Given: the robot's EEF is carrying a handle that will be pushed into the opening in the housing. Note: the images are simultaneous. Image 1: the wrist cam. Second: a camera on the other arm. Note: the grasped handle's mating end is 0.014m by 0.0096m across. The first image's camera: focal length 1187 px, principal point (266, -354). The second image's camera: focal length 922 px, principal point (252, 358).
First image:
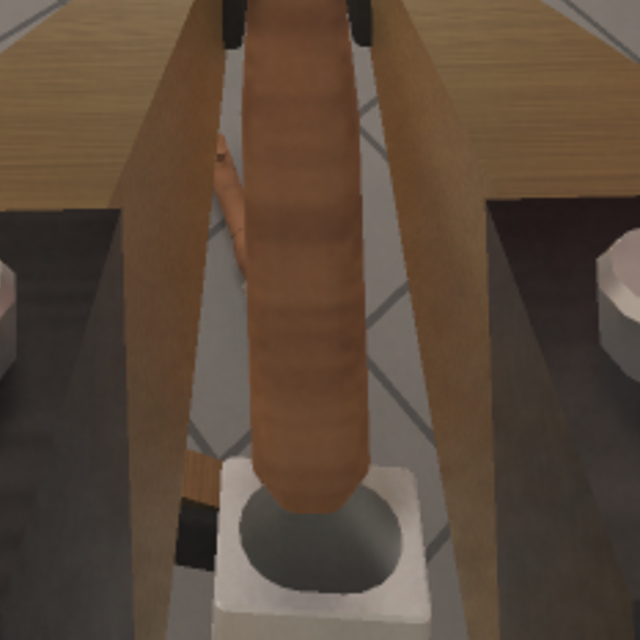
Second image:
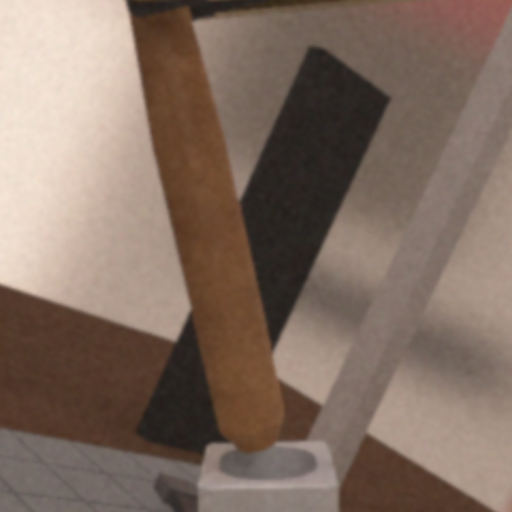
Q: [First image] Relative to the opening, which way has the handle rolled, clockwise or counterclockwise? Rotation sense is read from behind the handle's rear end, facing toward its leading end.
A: clockwise

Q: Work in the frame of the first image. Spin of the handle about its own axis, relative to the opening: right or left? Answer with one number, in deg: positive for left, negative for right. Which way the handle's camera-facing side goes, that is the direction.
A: 3

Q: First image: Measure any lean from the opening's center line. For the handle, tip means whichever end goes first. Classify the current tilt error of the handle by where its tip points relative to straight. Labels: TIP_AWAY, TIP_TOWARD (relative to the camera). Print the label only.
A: TIP_TOWARD

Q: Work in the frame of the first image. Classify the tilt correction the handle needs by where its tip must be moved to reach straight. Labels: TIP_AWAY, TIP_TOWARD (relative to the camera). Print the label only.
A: TIP_AWAY

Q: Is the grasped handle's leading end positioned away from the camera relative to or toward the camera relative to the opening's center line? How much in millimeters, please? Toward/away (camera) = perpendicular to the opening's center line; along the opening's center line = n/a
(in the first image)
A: away, 1.3 mm

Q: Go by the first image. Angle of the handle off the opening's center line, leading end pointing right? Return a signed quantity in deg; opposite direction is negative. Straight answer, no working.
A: 6

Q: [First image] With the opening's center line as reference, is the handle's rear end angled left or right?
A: left
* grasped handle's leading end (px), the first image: (311, 496)
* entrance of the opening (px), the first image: (320, 531)
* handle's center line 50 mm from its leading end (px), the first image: (298, 70)
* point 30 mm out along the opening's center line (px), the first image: (337, 306)
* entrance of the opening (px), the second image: (267, 461)
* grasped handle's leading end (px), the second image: (257, 442)
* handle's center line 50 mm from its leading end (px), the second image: (180, 103)
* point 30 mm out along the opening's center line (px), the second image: (264, 262)
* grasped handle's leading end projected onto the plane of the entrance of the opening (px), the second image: (258, 464)
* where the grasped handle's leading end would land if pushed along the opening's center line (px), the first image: (310, 520)

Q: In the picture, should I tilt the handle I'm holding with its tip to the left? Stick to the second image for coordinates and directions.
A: Yes

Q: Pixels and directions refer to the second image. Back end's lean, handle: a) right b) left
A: b
